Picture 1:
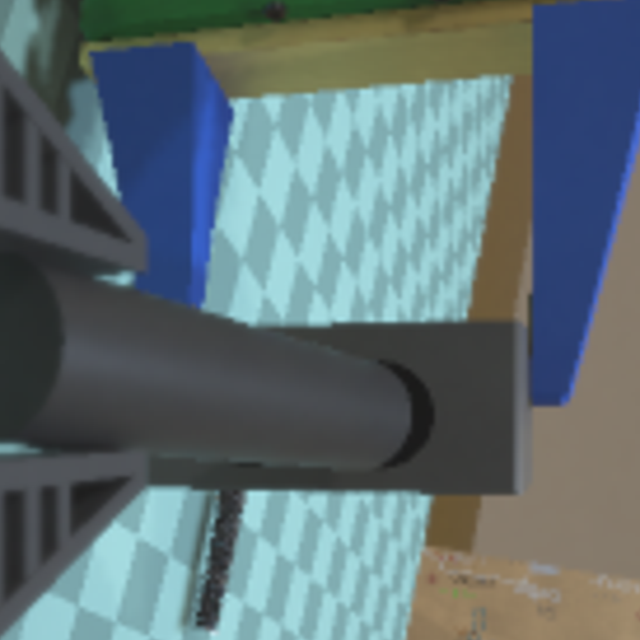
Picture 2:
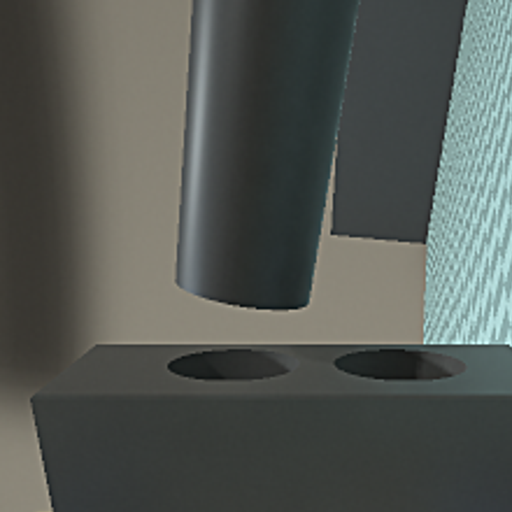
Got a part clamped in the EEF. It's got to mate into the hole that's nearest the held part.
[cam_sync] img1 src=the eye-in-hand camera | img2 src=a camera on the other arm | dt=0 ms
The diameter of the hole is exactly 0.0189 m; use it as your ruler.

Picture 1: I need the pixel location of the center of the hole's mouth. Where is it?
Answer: (379, 414)
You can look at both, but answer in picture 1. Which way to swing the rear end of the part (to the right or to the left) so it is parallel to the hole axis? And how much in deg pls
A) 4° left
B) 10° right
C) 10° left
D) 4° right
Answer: B
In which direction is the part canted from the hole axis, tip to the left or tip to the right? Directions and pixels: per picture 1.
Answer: Right
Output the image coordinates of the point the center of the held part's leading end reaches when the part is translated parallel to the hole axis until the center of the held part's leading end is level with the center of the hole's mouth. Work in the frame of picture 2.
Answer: (246, 363)
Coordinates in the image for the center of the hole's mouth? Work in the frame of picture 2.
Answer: (233, 363)
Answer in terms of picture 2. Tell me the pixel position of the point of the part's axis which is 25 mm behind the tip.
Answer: (268, 68)
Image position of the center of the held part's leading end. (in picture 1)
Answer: (358, 415)
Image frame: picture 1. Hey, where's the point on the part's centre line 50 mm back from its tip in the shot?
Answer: (222, 389)
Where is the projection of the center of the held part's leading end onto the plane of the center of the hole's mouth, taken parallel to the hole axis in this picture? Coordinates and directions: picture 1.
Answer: (369, 415)
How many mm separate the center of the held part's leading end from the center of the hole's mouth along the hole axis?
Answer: 9.9 mm
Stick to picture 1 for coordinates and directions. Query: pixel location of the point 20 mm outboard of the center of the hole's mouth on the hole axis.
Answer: (357, 414)
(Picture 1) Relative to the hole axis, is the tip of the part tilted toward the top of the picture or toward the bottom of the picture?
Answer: Down
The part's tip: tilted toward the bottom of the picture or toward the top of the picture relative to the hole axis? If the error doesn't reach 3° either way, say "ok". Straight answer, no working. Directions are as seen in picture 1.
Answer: Down
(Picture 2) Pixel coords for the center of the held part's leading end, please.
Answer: (243, 290)
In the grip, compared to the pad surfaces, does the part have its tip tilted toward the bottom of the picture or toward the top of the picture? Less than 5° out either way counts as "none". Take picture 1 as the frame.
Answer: none
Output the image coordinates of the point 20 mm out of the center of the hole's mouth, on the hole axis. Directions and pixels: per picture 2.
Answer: (226, 207)
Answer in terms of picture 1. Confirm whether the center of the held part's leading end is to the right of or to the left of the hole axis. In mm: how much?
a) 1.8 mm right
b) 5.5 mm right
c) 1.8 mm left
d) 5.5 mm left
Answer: c
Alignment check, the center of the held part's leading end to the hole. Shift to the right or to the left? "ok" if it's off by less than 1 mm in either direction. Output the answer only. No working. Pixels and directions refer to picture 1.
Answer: Right
